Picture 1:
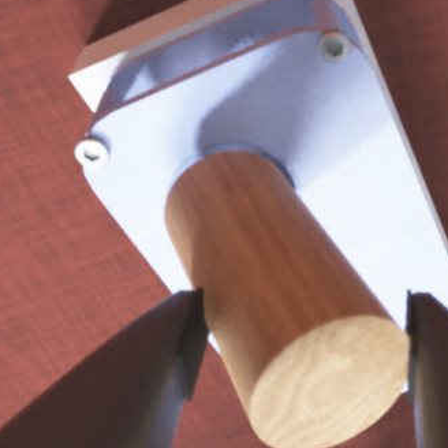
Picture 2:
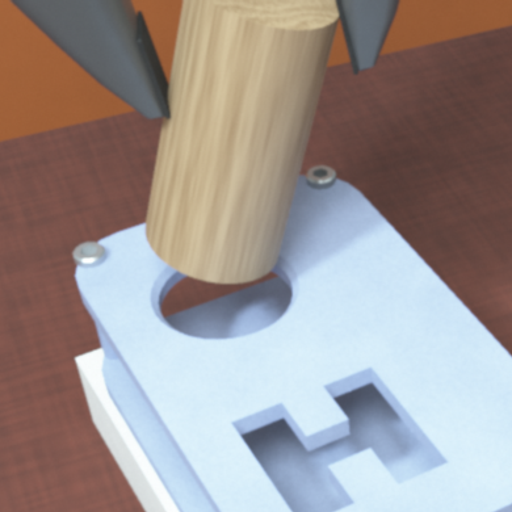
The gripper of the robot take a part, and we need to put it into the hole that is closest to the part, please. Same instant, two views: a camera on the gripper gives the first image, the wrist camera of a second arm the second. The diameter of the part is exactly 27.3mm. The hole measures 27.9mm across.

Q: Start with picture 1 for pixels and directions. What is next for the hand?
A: Swing the part's rear end 17° left, pivoting on its leading end. Move the part 1.6 mm right and 4.2 mm away from the camera. Then slide it straight in.
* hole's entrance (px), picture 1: (235, 201)
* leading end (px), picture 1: (228, 208)
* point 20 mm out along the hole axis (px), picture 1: (235, 253)
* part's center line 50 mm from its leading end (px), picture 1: (320, 361)
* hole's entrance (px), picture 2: (225, 290)
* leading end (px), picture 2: (212, 240)
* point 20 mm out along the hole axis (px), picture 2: (211, 211)
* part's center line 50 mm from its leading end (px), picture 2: (259, 19)
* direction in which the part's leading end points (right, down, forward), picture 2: [-0.30, 0.68, 0.67]
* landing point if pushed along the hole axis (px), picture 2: (219, 277)
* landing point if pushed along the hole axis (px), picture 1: (229, 185)
